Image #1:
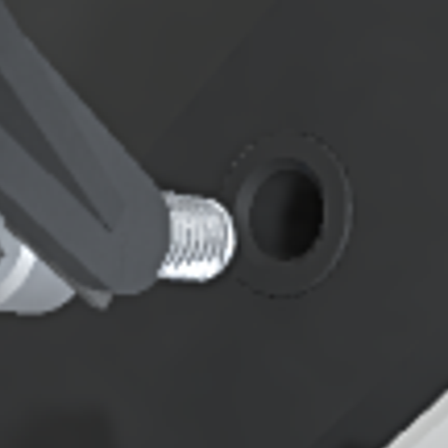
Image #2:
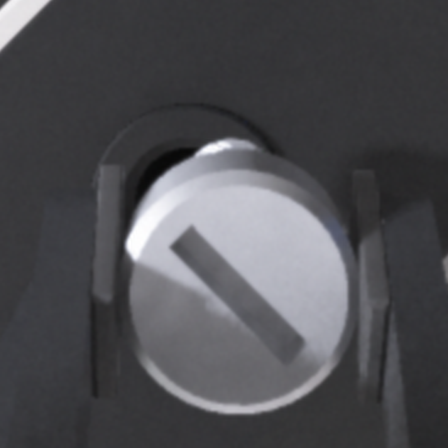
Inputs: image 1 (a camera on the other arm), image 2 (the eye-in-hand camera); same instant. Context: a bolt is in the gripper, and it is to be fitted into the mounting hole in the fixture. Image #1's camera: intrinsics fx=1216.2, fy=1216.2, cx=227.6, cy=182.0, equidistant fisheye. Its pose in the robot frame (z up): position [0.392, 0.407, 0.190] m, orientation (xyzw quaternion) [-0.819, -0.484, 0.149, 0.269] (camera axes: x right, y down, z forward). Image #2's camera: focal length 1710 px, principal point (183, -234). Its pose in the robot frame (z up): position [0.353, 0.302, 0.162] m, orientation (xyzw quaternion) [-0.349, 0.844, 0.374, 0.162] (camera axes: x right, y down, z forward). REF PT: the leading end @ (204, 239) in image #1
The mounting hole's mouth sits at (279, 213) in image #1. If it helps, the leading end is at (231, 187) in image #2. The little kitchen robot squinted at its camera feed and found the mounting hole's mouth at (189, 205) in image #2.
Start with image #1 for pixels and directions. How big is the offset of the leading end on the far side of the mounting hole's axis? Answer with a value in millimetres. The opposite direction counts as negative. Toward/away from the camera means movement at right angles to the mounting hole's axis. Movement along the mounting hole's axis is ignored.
4.0
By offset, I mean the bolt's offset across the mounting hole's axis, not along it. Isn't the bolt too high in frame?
No
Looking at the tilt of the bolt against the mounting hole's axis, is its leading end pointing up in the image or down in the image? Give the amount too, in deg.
1° up
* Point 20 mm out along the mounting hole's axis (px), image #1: (172, 195)
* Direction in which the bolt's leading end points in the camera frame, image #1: [0.64, 0.11, 0.76]
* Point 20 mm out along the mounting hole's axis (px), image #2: (183, 264)
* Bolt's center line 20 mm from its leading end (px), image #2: (235, 242)
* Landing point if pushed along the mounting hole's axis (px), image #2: (231, 165)
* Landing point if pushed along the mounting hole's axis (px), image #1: (248, 245)
